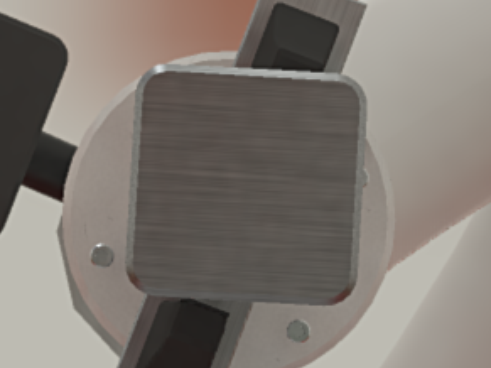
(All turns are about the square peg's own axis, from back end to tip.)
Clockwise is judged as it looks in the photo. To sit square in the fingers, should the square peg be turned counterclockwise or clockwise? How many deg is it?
18 degrees clockwise
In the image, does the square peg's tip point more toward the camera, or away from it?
Toward
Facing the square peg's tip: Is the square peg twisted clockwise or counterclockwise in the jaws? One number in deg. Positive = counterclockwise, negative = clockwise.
+18
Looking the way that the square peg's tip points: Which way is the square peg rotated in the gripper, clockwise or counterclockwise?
Clockwise
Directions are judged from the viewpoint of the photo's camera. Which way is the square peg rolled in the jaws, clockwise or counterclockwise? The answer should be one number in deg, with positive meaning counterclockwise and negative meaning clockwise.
+18
